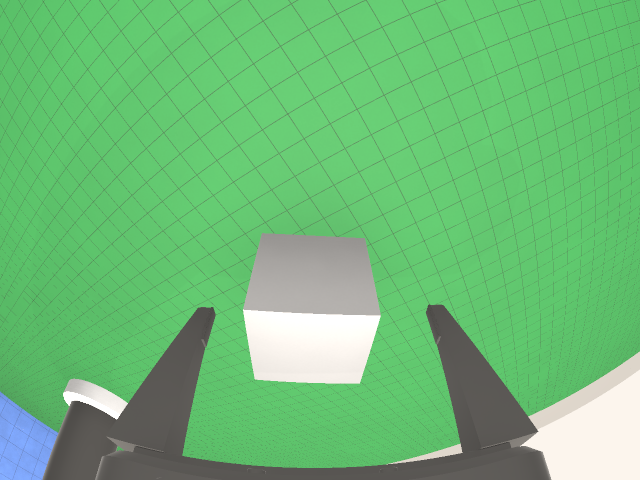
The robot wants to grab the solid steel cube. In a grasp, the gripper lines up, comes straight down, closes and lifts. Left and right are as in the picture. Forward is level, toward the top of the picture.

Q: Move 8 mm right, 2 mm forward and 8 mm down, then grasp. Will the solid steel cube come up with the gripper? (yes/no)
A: yes

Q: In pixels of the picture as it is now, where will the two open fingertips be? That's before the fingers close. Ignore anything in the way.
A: (234, 296) and (439, 292)
